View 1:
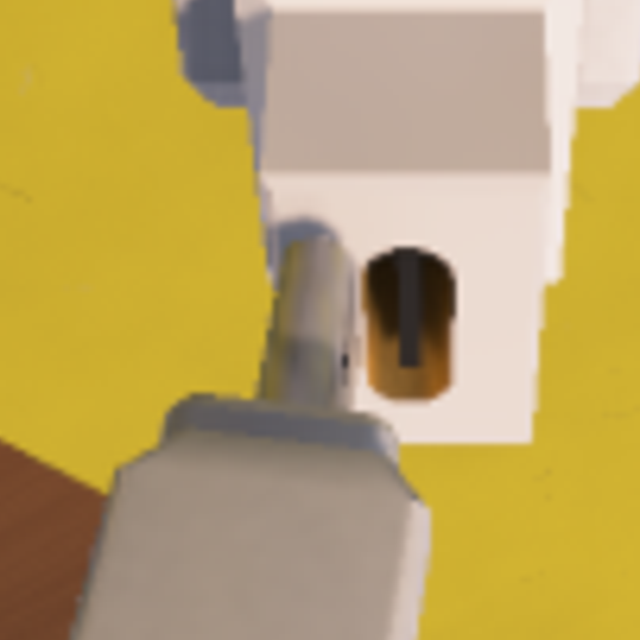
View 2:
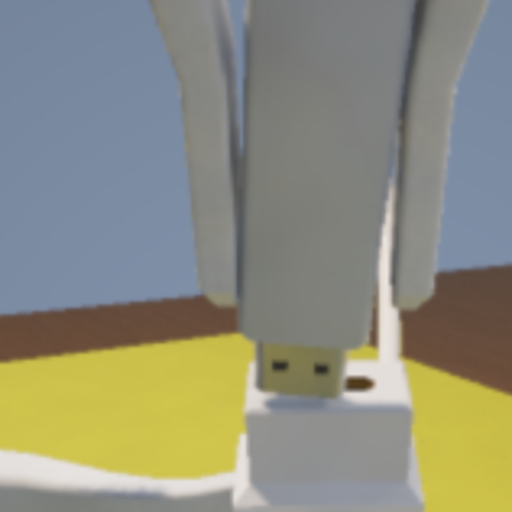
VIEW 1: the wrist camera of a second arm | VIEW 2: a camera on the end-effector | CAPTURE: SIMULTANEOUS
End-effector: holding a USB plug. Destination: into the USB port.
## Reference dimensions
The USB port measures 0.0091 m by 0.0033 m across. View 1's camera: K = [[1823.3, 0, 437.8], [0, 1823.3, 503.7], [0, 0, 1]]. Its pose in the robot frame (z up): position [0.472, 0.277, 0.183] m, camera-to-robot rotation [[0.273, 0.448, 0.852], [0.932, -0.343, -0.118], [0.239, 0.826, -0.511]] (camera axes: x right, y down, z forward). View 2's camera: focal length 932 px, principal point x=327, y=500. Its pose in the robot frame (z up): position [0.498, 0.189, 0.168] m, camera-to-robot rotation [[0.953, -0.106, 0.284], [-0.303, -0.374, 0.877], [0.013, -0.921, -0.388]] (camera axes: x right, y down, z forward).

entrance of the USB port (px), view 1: x=409, y=330
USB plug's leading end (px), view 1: x=323, y=305
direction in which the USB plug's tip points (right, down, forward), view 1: [0.12, -0.88, 0.47]
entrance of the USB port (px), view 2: x=328, y=383
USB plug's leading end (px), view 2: x=298, y=389
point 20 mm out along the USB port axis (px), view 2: x=330, y=168
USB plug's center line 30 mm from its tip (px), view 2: x=326, y=39
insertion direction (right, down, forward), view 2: [-0.01, 0.80, 0.60]
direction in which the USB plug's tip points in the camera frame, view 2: [-0.09, 0.72, 0.69]
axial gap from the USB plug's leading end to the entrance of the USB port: 1.0 mm
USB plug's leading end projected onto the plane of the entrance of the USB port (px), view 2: x=299, y=399
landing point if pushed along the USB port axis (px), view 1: x=324, y=281
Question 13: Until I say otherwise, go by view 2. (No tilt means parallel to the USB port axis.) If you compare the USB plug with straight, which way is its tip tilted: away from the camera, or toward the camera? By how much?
Away from the camera, 7 degrees
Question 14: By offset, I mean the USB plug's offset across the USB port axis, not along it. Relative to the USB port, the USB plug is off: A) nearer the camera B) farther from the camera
A
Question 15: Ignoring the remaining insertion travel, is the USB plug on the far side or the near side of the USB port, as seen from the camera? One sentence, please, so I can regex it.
It is on the near side.
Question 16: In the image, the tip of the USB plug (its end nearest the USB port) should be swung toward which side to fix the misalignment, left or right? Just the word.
right
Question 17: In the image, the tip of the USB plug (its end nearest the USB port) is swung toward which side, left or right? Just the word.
left
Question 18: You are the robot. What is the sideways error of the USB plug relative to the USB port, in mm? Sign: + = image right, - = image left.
-2.7 mm
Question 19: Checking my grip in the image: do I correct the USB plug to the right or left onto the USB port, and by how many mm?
Right, 2.7 mm
